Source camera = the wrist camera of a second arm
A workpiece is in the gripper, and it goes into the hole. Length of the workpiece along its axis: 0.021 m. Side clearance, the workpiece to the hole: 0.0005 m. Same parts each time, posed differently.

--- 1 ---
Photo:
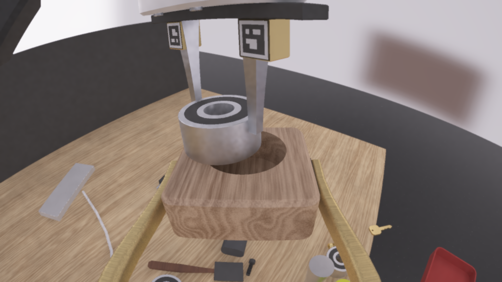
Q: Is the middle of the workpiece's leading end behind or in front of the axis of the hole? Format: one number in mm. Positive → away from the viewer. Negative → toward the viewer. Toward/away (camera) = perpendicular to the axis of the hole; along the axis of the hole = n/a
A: 8.5
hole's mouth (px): x=245, y=149

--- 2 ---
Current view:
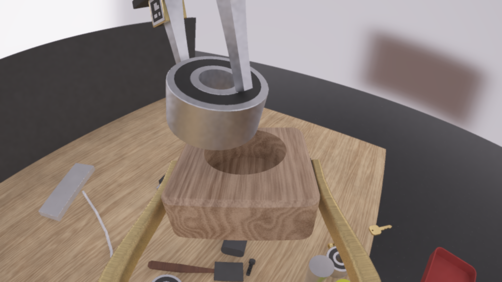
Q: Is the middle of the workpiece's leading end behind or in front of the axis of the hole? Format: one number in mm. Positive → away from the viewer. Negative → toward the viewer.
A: -6.0
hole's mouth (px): x=245, y=149
